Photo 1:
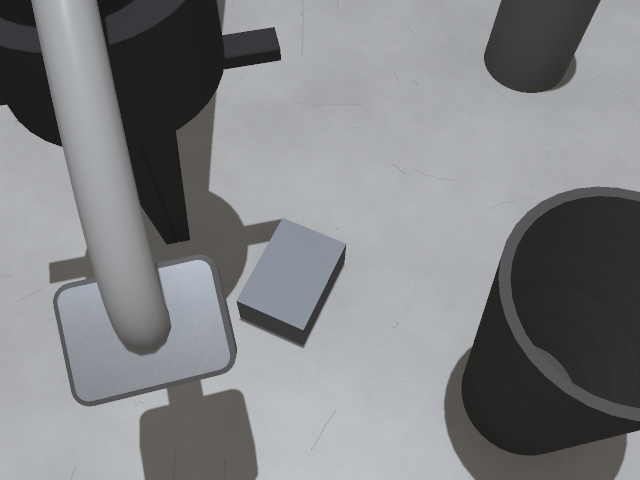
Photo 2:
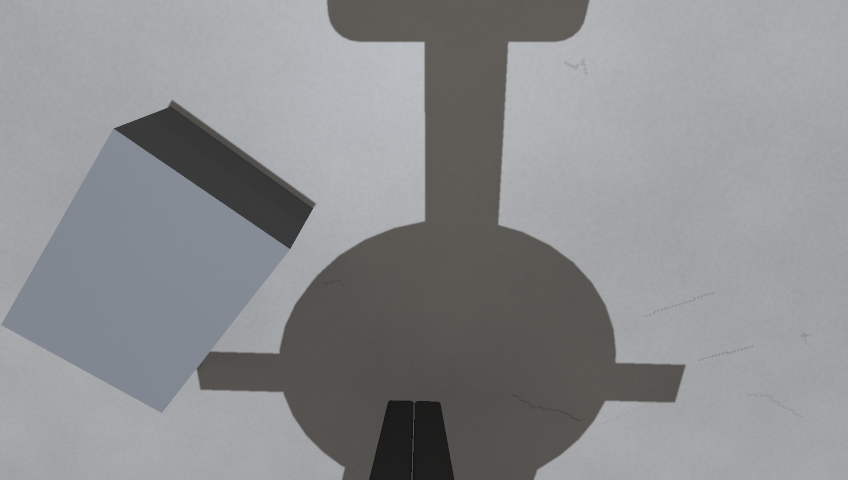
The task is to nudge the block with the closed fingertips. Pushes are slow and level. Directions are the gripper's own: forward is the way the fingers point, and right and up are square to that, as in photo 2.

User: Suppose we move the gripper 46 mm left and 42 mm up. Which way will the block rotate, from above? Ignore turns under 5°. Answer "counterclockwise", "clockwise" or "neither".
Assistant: counterclockwise
